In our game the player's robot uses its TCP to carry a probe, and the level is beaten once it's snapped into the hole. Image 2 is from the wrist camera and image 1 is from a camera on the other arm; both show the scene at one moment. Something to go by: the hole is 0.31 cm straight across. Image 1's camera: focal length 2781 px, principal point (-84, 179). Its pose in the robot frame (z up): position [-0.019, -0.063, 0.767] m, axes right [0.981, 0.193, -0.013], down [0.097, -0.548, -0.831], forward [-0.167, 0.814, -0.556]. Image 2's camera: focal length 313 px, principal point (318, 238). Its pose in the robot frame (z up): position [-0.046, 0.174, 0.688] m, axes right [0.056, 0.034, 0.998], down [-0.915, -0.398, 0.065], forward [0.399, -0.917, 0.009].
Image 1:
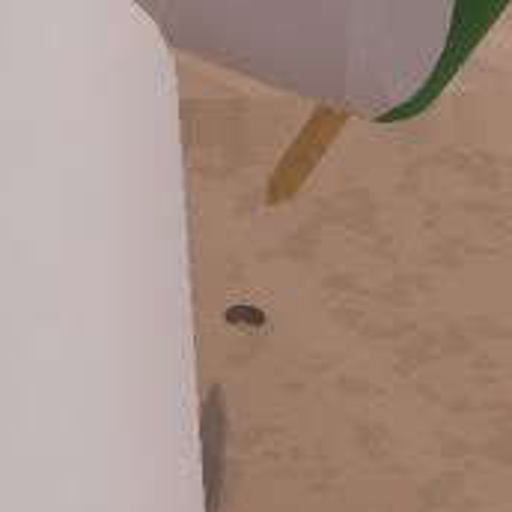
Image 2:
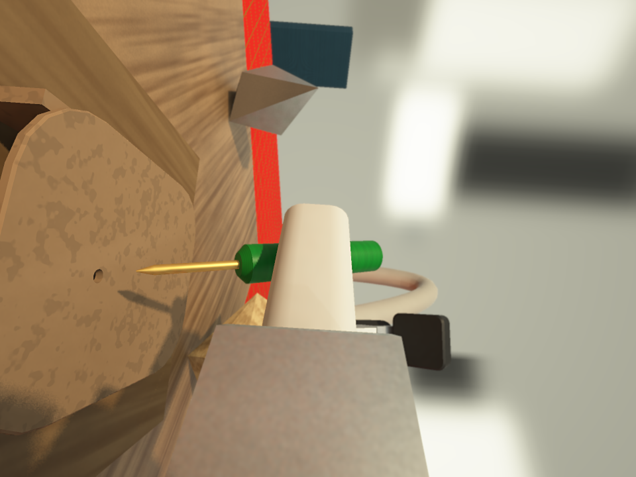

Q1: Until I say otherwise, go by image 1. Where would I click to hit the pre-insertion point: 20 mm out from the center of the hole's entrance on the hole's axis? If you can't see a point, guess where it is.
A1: (259, 90)
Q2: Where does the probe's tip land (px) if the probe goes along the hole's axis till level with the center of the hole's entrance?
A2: (261, 302)
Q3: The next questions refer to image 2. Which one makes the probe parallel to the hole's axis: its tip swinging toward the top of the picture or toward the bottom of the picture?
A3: up
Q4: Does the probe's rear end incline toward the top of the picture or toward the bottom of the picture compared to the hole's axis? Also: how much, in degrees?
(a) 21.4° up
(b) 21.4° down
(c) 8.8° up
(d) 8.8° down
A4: c
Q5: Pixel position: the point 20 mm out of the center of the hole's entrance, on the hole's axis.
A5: (189, 281)
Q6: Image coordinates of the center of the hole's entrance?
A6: (98, 276)
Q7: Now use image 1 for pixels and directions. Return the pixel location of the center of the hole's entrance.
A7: (244, 316)
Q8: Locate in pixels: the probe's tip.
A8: (268, 205)
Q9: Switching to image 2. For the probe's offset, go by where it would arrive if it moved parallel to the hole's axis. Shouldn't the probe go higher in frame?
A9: No
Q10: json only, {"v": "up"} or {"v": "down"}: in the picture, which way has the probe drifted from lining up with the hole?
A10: {"v": "up"}
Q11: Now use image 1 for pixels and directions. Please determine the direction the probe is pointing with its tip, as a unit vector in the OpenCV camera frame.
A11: [-0.18, 0.42, 0.89]
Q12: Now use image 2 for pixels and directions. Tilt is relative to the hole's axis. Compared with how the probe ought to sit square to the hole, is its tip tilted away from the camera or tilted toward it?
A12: Toward it
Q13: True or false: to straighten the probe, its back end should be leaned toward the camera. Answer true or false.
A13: true
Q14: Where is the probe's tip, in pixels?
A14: (136, 271)
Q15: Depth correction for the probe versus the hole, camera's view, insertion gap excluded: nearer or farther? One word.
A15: farther
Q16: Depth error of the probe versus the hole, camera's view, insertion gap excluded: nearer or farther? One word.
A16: nearer
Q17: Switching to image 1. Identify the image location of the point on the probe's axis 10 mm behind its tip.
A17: (308, 146)
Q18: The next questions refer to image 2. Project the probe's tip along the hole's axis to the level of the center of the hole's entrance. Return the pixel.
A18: (94, 268)
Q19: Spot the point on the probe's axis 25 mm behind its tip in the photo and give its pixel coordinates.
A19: (248, 263)
